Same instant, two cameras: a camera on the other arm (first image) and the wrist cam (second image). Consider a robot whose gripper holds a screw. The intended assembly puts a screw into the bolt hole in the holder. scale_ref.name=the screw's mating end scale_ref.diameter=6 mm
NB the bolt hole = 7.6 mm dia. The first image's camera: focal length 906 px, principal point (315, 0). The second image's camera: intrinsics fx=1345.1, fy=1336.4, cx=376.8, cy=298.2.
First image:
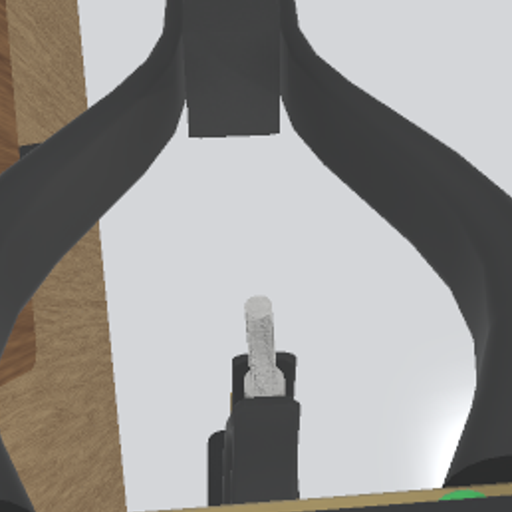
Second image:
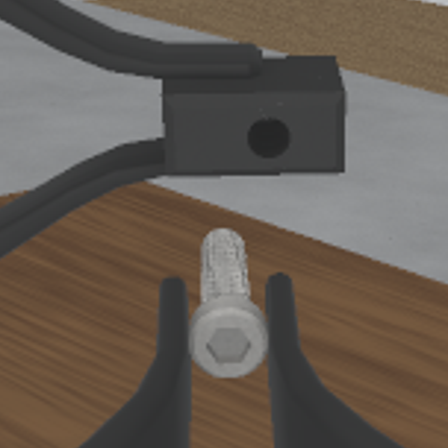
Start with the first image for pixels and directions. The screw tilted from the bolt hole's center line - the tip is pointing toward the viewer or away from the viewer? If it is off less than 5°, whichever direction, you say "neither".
neither
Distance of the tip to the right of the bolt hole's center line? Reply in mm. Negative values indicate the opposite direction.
4.1
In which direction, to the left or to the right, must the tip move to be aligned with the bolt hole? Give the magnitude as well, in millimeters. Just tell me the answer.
Left, 4.1 mm
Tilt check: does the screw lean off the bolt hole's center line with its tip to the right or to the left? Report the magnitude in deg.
Left, 3°
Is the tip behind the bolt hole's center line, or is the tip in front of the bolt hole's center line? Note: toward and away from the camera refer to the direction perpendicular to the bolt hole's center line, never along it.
In front
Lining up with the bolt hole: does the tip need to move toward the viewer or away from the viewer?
Away
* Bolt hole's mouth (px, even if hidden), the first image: (233, 79)
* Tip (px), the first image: (258, 305)
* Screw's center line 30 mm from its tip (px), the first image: (264, 391)
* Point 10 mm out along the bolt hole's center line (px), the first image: (234, 121)
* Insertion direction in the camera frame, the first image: [0.03, -0.85, -0.53]
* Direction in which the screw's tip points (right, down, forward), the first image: [-0.02, -0.84, -0.54]
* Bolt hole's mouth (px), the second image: (268, 138)
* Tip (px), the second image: (223, 247)
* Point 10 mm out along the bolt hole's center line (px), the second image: (271, 158)
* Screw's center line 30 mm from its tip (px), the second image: (228, 344)
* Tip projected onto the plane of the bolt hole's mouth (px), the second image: (218, 117)
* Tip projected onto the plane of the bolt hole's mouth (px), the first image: (255, 107)
